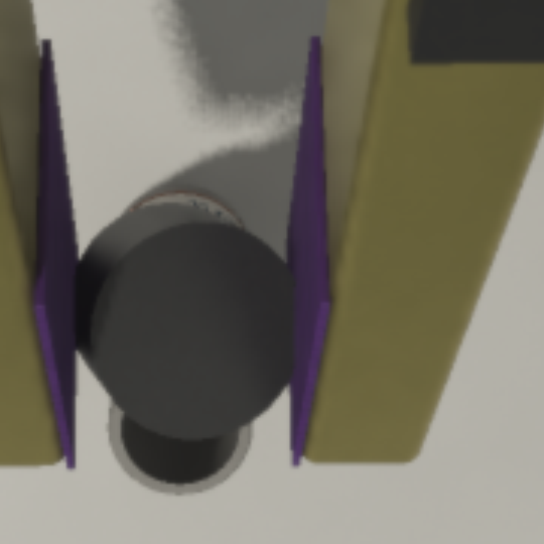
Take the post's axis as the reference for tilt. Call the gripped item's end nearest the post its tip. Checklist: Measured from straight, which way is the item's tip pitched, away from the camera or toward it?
The tip is pitched 7° away from the camera.

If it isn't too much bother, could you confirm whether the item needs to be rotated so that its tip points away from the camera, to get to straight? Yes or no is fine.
No

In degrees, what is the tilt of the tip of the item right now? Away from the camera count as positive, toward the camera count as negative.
+7°

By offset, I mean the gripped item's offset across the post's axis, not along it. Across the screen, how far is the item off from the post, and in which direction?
1.3 mm to the left

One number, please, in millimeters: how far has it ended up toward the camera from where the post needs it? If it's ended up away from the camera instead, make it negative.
+14.2 mm

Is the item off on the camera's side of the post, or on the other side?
the camera's side

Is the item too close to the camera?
Yes.

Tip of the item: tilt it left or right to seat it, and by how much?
Right by 12°
